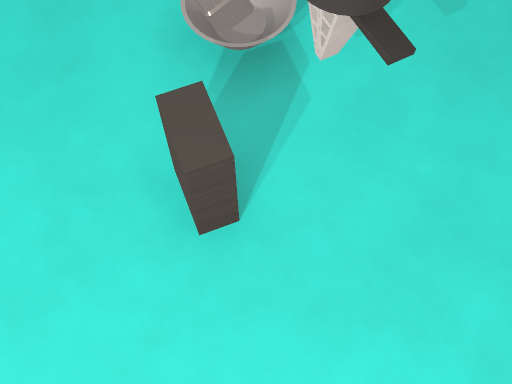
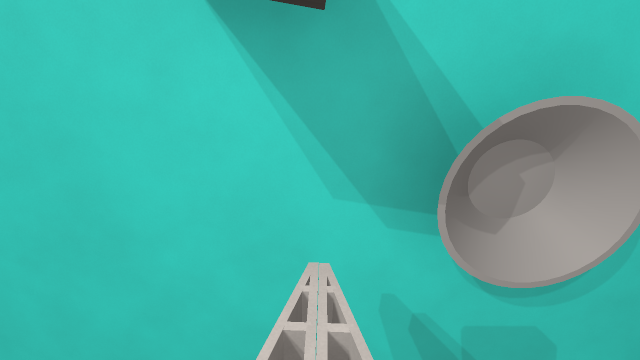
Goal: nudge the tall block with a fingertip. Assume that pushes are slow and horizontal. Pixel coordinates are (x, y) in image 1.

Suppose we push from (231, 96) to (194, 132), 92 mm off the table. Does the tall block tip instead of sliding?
Yes
